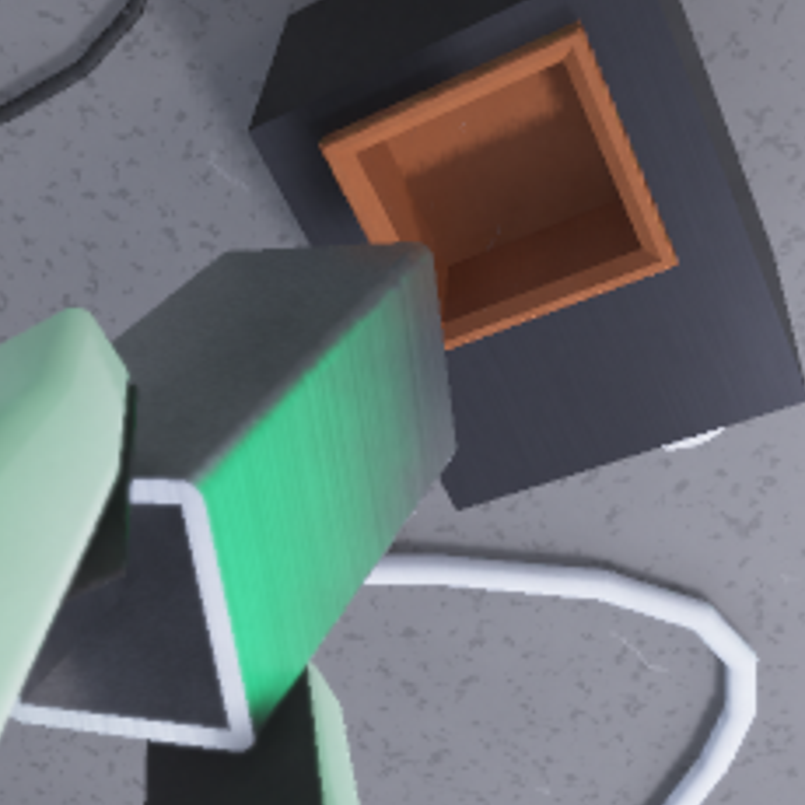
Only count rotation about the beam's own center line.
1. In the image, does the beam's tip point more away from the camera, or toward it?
Away
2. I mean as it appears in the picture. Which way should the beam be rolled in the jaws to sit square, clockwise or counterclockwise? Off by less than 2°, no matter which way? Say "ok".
Counterclockwise
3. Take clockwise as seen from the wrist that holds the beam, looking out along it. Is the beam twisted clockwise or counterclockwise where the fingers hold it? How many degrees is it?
Clockwise, 15°
